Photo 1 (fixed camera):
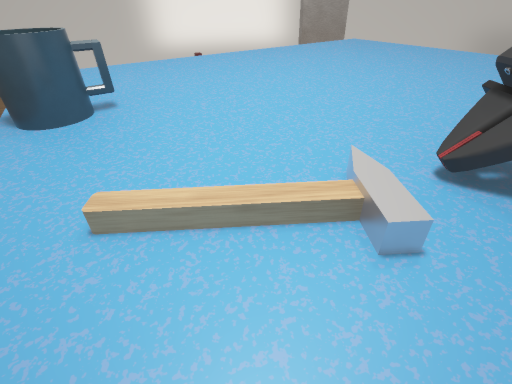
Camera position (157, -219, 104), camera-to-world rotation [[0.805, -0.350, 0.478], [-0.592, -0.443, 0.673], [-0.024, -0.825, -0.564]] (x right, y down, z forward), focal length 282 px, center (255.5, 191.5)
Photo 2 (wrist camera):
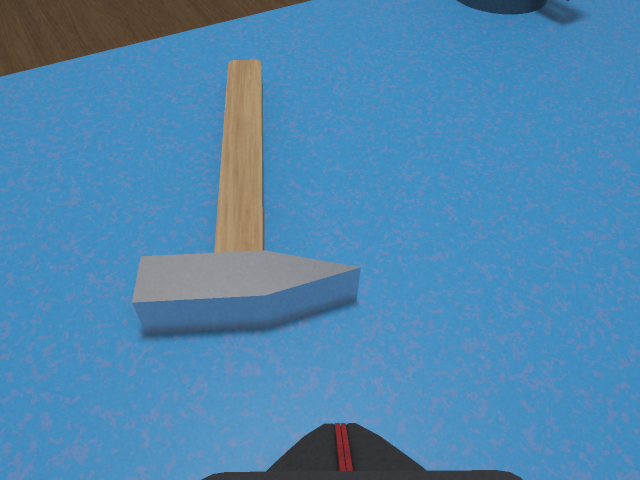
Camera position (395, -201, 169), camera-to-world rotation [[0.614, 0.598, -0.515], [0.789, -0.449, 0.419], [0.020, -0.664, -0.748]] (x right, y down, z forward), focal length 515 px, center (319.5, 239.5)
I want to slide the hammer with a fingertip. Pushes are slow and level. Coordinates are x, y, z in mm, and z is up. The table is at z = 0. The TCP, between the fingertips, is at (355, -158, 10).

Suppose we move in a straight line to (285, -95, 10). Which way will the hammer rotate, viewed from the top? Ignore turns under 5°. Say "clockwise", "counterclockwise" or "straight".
counterclockwise
